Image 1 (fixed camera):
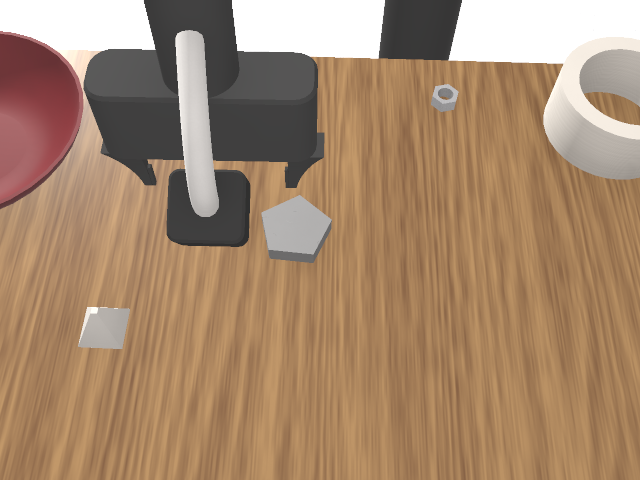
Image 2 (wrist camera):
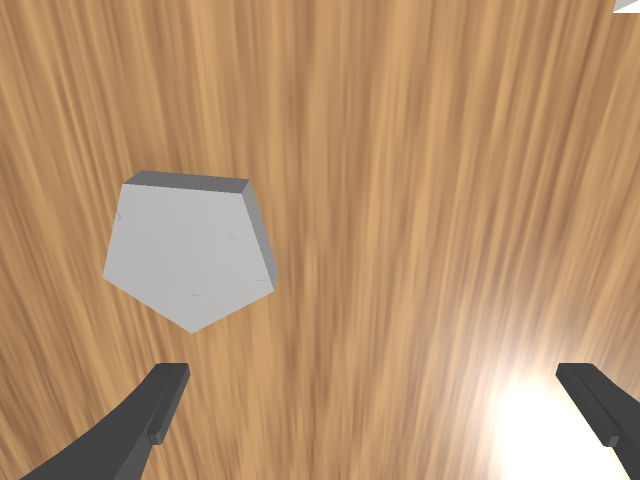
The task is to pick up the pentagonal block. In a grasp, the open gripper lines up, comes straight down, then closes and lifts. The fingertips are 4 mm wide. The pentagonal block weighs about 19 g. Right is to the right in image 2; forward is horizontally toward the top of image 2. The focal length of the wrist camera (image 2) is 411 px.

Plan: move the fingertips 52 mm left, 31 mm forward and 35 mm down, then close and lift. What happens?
It's held firmly, and lifts cleanly.
